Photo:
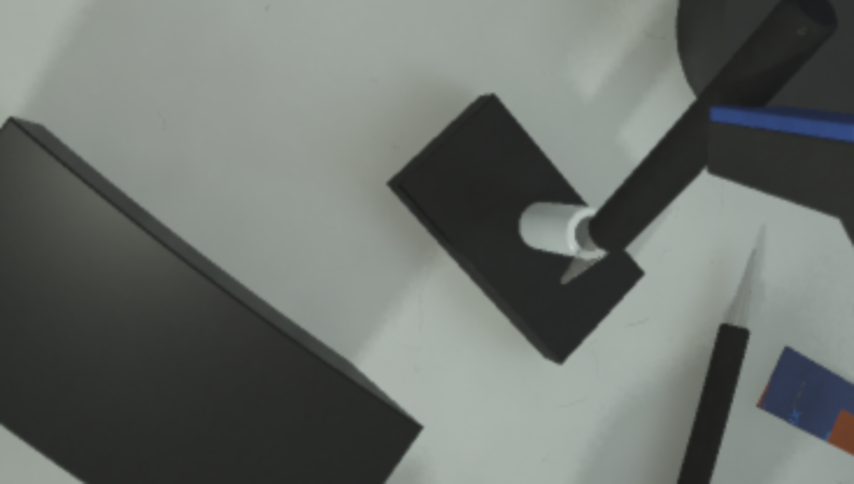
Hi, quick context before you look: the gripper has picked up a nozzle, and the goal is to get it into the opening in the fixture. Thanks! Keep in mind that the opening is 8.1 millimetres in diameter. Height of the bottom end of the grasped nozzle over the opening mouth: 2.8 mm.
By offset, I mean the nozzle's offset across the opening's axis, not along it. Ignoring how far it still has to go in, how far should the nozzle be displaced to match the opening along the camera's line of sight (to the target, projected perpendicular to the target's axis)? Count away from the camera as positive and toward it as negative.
+6 mm
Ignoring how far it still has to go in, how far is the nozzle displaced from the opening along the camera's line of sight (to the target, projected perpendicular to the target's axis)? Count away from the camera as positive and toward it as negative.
-6 mm
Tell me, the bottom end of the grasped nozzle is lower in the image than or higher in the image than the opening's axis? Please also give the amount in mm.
lower, 12 mm
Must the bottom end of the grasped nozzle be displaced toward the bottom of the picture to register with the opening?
no
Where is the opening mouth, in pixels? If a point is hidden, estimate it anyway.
[590, 233]
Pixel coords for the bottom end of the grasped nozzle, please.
[562, 281]
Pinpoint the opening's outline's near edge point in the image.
[575, 229]
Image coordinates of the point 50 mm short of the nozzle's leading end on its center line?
[671, 165]
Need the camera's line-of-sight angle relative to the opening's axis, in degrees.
27°
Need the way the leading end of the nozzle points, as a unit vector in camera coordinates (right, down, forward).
[-0.40, 0.60, 0.70]
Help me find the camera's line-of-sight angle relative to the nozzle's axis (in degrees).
35°
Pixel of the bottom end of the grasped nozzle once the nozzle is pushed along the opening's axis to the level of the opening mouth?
[557, 280]
